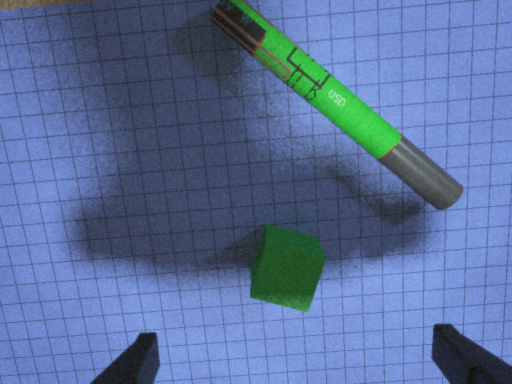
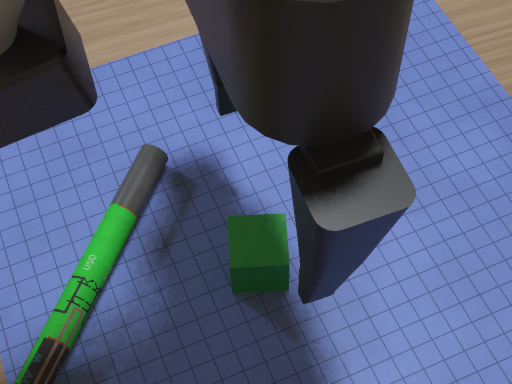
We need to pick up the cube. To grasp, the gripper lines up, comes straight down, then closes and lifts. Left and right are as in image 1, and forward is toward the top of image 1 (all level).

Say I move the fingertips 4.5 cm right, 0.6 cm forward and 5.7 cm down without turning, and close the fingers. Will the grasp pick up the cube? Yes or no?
No

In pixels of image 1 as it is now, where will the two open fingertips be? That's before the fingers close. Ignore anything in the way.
(279, 267) and (468, 260)

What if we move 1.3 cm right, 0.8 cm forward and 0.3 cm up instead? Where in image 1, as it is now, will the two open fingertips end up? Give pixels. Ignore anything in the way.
(193, 335) and (477, 326)

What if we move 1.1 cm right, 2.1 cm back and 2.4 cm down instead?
(203, 357) and (425, 351)

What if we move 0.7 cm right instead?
(179, 349) and (452, 341)

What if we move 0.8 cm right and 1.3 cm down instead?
(188, 328) and (435, 320)
